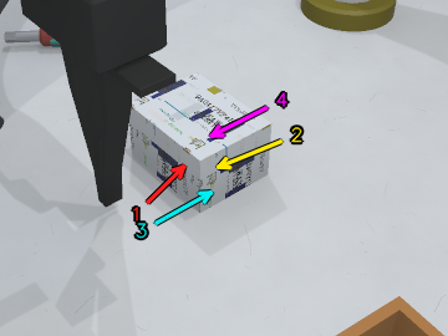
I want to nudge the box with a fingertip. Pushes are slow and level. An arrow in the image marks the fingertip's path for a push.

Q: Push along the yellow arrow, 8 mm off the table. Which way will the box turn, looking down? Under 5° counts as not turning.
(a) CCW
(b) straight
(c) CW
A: c
